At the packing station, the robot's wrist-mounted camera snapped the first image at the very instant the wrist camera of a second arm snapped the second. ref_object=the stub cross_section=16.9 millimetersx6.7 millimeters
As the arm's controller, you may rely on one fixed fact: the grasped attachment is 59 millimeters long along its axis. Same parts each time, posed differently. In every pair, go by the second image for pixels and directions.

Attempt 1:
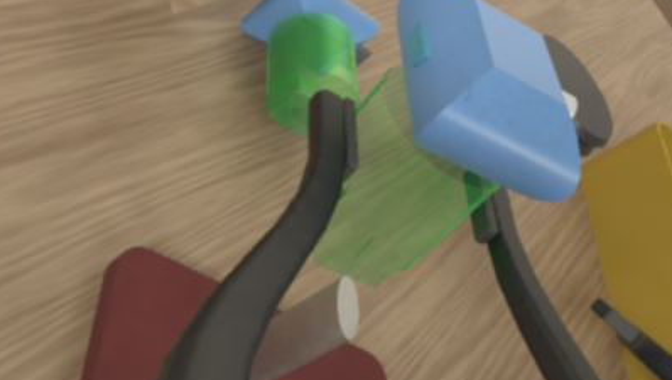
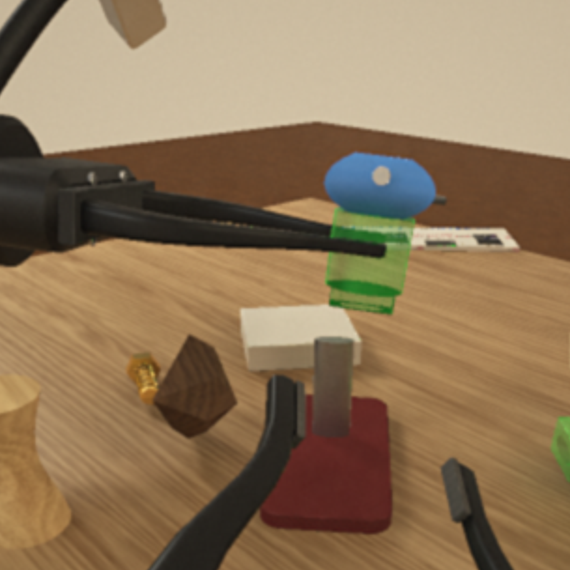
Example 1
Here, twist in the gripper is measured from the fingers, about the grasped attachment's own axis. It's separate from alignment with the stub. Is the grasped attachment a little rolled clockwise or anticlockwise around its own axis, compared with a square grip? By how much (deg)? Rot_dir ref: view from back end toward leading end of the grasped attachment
anticlockwise, 1 deg
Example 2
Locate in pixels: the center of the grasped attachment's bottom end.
(360, 306)
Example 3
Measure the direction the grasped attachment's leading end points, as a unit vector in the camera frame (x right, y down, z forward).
[-0.12, 0.91, 0.39]
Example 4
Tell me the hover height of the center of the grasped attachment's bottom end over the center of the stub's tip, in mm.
10.5 mm

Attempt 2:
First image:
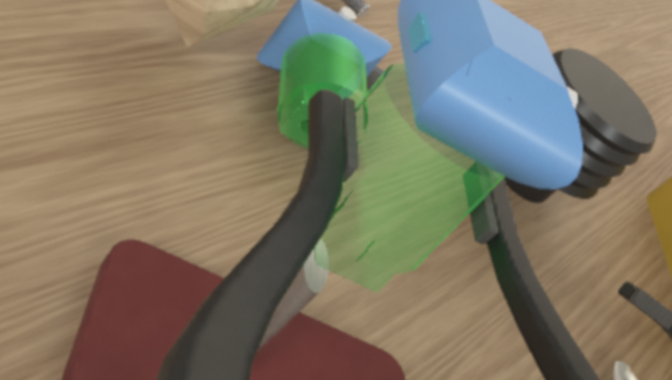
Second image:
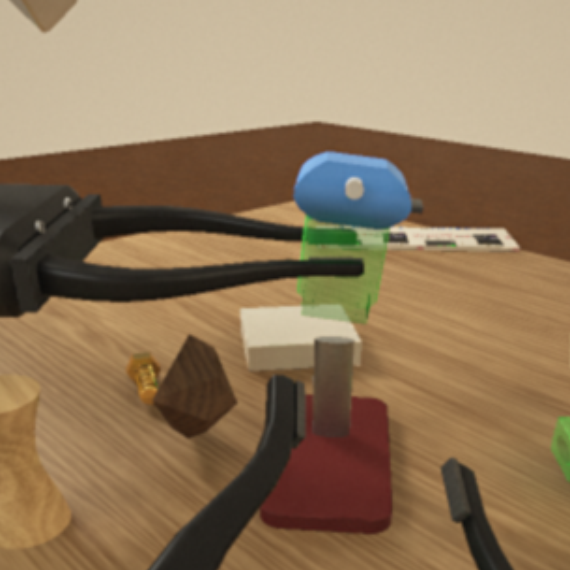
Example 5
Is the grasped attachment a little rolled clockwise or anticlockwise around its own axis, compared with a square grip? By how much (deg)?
clockwise, 3 deg
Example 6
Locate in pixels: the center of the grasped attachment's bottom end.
(334, 312)
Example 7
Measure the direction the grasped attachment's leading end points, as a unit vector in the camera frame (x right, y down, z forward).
[-0.12, 0.84, 0.53]
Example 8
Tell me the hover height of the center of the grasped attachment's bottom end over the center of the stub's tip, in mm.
11.8 mm

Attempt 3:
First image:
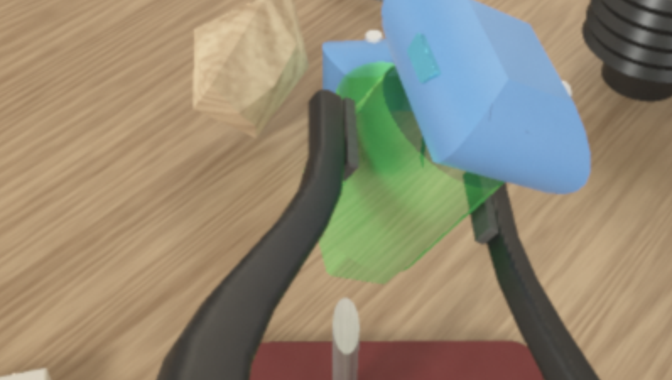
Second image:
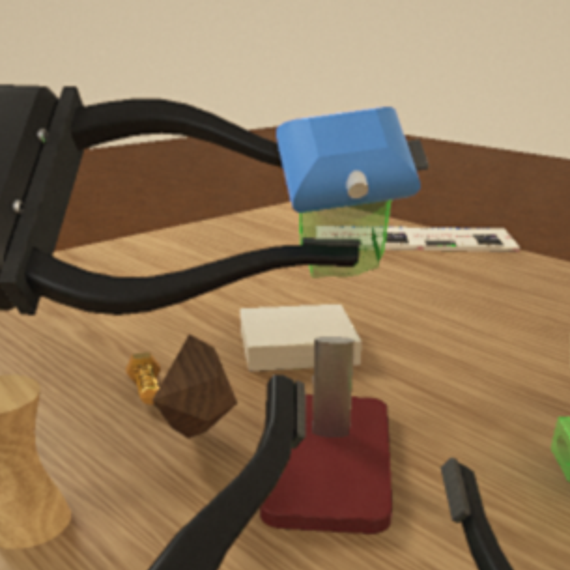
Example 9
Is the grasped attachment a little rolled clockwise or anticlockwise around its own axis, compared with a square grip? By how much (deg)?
anticlockwise, 14 deg
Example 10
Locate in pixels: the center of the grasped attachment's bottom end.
(341, 257)
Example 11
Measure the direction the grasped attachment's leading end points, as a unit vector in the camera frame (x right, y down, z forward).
[0.02, 0.43, 0.90]
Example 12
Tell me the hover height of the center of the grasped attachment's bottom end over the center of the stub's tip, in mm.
34.3 mm

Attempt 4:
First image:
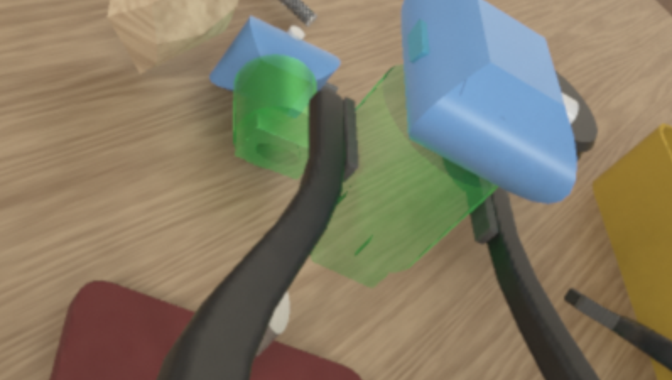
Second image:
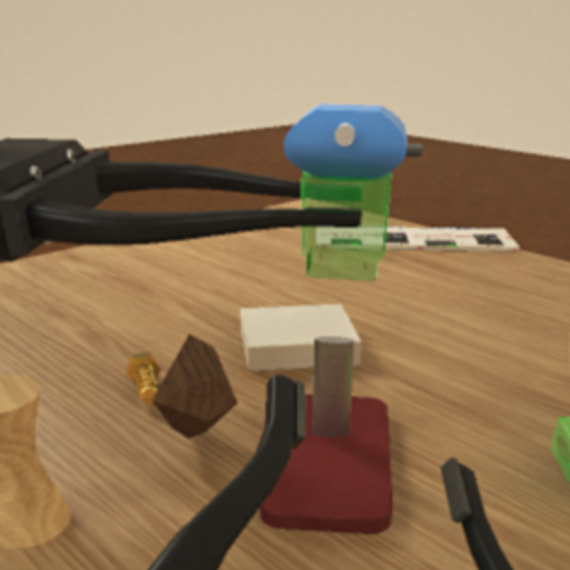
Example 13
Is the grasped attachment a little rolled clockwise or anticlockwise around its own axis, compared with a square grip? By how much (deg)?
clockwise, 3 deg
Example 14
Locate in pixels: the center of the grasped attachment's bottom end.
(342, 272)
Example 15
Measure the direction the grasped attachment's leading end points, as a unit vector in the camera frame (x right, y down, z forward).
[-0.01, 0.85, 0.53]
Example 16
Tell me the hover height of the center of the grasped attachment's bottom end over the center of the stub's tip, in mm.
28.6 mm

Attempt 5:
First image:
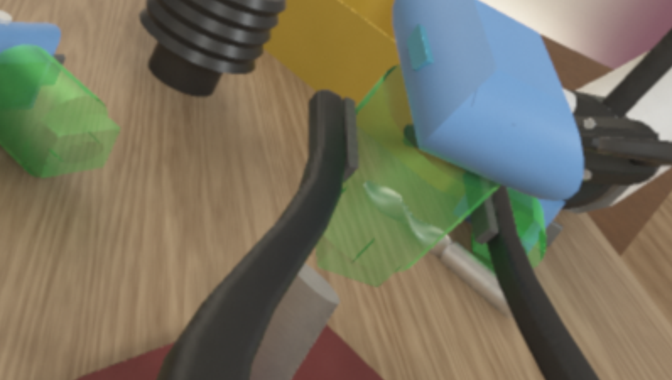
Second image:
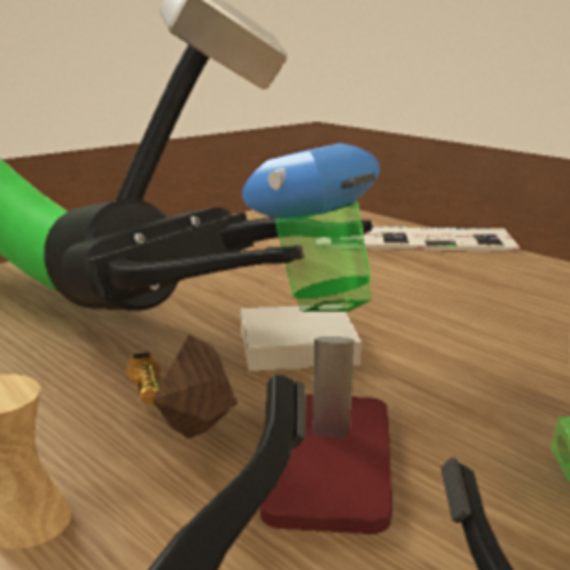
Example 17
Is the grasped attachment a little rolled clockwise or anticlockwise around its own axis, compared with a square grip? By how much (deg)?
anticlockwise, 4 deg
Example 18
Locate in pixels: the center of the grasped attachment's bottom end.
(335, 306)
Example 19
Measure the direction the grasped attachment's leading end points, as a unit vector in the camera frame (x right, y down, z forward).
[0.22, 0.89, 0.39]
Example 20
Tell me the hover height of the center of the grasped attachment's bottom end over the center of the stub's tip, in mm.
14.7 mm
